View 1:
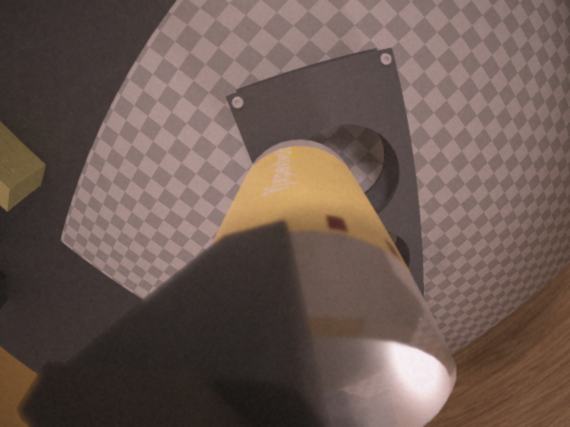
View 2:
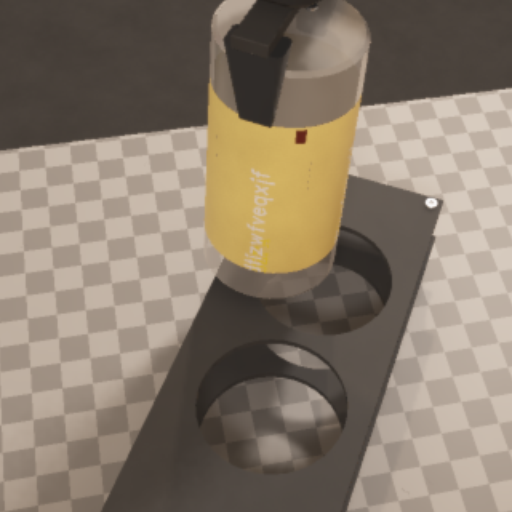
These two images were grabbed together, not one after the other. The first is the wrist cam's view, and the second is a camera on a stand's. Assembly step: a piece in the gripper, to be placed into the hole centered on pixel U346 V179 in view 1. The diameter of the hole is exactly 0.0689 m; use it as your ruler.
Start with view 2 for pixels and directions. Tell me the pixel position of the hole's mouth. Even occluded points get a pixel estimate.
[323, 276]
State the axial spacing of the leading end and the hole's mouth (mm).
4.8 mm
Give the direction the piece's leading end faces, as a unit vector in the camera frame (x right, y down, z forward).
[-0.10, 0.70, 0.71]
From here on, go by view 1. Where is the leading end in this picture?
[299, 193]
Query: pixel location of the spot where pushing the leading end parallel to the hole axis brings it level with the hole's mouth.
[299, 189]
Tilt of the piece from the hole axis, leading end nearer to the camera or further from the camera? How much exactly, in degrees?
further, 6 deg
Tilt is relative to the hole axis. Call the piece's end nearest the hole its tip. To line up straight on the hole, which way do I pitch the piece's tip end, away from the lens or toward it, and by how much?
Toward the lens, 6°
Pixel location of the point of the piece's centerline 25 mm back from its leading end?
[299, 210]
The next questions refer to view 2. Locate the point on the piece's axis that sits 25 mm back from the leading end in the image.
[272, 216]
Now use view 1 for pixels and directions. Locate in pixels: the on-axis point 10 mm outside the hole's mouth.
[349, 186]
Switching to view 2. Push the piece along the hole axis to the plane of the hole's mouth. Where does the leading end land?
[269, 257]
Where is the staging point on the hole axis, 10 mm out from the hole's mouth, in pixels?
[324, 264]
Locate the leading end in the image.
[269, 251]
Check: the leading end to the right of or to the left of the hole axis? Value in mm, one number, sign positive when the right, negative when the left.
-27.5
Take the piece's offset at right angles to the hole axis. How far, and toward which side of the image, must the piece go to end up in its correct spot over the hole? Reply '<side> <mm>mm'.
right 27.5mm
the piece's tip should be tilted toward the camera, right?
no
